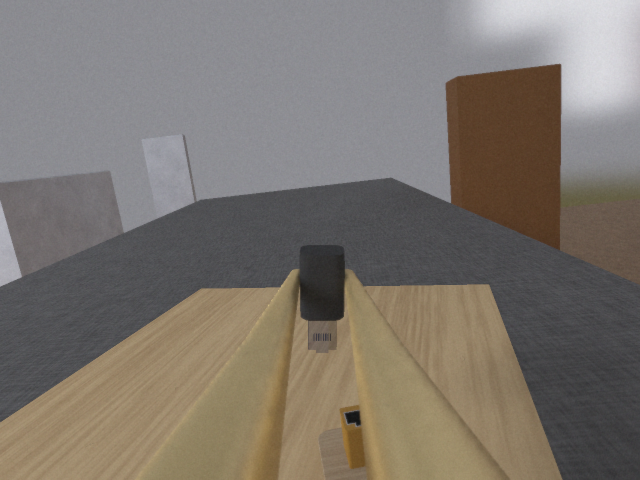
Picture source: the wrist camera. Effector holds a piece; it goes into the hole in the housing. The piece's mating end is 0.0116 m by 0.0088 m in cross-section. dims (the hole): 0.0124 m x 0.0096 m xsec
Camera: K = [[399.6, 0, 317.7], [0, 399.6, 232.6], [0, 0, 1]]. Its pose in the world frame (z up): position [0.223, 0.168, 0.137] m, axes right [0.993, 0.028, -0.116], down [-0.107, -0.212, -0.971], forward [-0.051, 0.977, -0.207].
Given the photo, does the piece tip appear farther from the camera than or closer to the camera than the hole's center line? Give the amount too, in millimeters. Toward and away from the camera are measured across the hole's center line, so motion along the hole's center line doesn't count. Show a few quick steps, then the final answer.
Bottom at (322, 346), hole at (360, 415)
Gap along the axis ≈ 33.3 mm
Pushed straight in, it lands at (330, 415)
Its miss has a component of 3.5 px farther from the camera
Scale that way ≈ 1.52 px/mm
Offset = 3.5 / 1.52 = 2.3 mm
So: 2.3 mm farther
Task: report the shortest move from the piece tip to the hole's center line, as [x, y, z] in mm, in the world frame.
[12.6, -1.9, 0.0]
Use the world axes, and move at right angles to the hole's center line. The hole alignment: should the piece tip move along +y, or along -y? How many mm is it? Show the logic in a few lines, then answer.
Move right ≈ 12.5 mm, along [1.00, 0.04, 0.00]
Move farther from the camera ≈ -2.3 mm, along [-0.04, 1.00, 0.00]
y: 12.5 × 0.04 + -2.3 × 1.0 = -1.8 mm
So: 1.8 mm -y
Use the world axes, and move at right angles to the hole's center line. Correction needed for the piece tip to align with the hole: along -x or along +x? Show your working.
Move right ≈ 12.5 mm, along [1.00, 0.04, 0.00]
Move farther from the camera ≈ -2.3 mm, along [-0.04, 1.00, 0.00]
x: 12.5 × 1.0 + -2.3 × -0.04 = 12.6 mm
So: +x
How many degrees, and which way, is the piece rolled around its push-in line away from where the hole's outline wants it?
8° clockwise.
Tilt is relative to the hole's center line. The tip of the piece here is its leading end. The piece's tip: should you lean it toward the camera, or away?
toward
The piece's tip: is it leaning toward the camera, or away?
away
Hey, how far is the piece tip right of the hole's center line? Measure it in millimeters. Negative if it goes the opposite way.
-12.5
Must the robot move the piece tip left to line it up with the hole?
no
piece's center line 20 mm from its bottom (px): (322, 302)
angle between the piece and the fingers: 90 degrees
